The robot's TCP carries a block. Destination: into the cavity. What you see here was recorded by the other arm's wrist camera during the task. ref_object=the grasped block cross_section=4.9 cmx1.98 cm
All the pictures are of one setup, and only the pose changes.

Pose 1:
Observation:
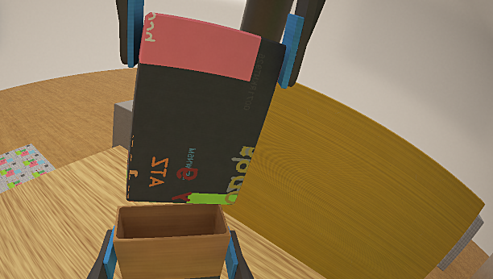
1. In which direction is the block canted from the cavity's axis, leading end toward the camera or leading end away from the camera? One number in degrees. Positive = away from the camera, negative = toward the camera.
-1.4

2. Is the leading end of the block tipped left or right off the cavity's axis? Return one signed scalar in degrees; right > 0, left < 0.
-8.7

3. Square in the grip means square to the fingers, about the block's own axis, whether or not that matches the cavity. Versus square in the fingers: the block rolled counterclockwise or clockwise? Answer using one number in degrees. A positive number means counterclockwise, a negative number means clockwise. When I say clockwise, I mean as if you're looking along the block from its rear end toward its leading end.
+16.0

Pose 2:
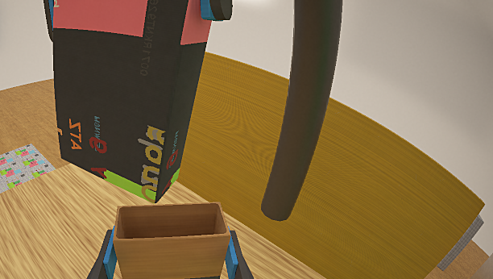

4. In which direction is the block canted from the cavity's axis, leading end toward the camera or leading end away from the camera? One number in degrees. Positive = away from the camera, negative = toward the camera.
+5.3

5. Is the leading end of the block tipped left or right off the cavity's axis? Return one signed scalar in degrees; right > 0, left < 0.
-7.3

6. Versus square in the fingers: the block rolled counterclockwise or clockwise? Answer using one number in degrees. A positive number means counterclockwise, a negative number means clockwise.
-0.1

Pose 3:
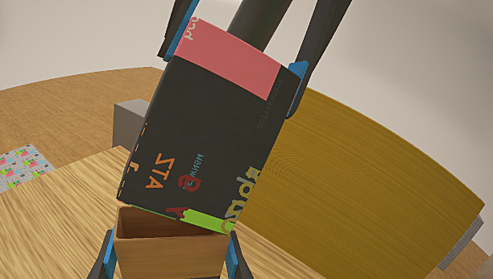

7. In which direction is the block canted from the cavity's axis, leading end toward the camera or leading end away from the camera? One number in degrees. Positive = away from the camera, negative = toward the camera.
-21.1

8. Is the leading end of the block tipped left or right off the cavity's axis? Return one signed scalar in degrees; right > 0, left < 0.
-21.8

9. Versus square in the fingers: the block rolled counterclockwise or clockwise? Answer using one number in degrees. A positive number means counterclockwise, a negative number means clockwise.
0.0

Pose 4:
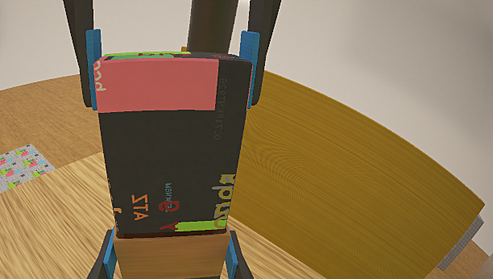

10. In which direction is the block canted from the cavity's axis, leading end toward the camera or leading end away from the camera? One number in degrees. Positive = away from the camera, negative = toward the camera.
0.0

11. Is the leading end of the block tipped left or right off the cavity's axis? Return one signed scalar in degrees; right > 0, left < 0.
0.0

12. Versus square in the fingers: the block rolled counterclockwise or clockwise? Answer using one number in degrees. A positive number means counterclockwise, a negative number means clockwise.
0.0

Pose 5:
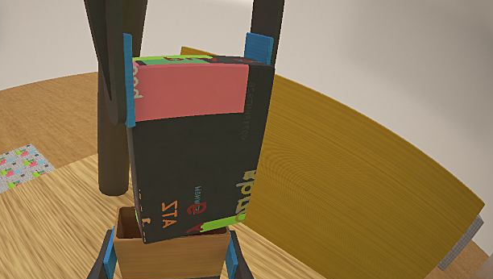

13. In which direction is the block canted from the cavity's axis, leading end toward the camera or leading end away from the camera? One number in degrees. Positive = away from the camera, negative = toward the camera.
+0.4

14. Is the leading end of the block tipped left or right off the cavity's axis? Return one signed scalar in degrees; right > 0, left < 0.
+0.4

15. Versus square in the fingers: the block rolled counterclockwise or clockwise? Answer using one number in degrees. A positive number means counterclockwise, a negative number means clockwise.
-13.3

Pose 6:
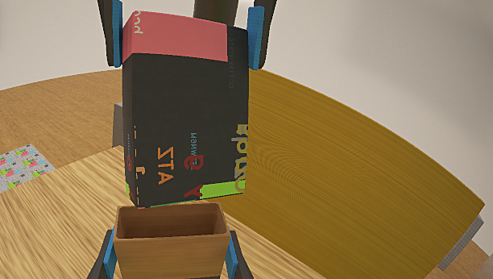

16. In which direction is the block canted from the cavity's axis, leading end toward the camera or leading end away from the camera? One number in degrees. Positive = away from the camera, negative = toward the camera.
-20.6

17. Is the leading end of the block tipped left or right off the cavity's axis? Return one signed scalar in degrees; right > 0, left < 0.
+1.9

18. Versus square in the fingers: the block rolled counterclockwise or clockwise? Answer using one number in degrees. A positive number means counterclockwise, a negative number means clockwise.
+17.8

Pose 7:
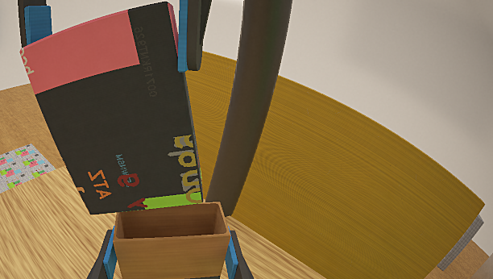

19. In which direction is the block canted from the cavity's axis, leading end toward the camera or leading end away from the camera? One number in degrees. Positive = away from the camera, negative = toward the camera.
+0.4

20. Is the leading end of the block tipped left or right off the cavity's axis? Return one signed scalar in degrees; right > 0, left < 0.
+11.4

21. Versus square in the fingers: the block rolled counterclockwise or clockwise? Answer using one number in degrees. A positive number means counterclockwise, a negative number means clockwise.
+11.4

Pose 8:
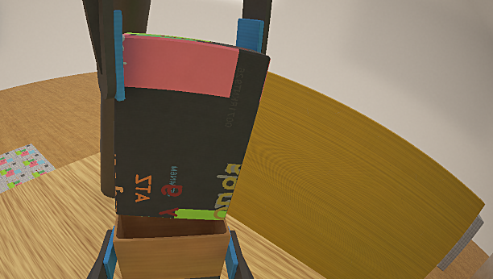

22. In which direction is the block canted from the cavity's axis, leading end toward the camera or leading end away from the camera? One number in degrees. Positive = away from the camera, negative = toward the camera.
-0.2

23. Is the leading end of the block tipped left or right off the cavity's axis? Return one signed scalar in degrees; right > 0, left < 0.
-5.8

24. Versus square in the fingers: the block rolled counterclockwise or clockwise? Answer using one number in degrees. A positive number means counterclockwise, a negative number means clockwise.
-26.3
